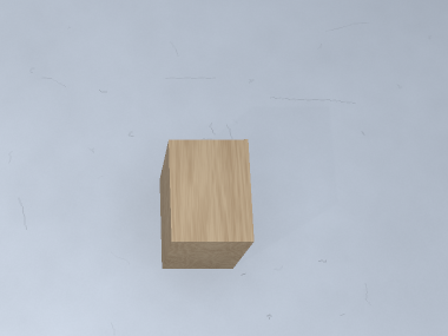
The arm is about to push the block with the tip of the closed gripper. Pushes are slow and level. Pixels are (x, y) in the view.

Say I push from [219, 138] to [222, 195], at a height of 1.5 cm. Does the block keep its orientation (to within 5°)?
No
